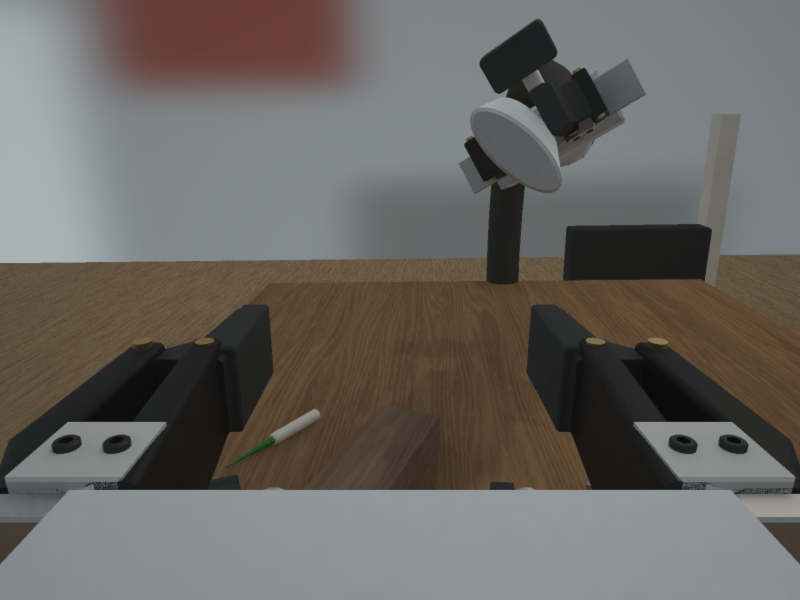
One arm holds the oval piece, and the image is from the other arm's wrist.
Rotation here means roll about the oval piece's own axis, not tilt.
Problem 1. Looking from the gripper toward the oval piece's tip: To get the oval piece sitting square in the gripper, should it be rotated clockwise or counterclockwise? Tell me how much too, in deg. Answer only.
counterclockwise, 17.6°

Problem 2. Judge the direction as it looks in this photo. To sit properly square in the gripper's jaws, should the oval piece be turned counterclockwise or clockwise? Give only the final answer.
clockwise
